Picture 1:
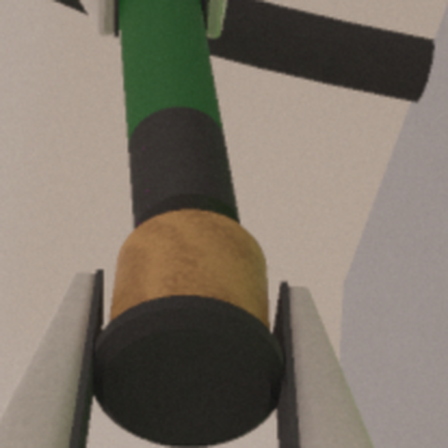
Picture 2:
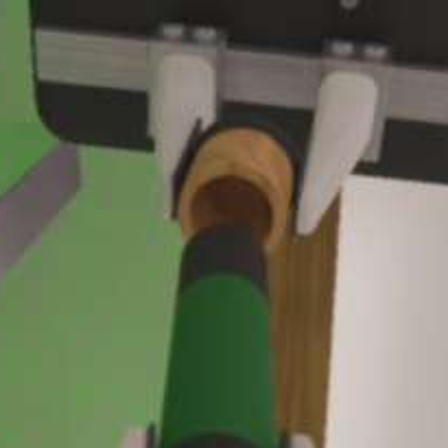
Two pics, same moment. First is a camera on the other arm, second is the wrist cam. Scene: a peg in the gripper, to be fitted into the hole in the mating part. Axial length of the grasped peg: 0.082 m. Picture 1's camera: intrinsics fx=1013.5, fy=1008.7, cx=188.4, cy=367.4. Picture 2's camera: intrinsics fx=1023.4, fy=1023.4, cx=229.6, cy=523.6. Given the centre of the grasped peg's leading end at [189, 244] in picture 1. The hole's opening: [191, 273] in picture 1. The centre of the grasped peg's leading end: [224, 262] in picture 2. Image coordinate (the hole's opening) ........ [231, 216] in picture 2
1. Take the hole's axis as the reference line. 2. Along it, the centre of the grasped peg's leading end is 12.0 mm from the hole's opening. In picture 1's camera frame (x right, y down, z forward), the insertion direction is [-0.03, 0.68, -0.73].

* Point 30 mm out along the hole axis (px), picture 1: [196, 161]
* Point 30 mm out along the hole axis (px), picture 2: [209, 289]
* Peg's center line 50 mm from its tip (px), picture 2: [219, 392]
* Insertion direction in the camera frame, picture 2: [0.13, -0.65, 0.75]
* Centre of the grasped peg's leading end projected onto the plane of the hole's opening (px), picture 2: [232, 234]
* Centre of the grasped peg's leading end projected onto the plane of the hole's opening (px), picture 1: [186, 293]
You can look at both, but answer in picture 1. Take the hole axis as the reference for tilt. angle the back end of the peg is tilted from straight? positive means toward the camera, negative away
+5°
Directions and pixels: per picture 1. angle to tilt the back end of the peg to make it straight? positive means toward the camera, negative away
-5°
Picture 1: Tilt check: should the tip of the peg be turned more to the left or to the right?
left
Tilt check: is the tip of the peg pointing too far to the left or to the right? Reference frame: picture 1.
right
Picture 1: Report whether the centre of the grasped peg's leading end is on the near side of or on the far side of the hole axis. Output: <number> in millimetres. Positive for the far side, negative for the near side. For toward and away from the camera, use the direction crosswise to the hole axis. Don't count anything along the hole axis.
3.7
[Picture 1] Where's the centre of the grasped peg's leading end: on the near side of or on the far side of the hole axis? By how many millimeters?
Far side, 3.7 mm
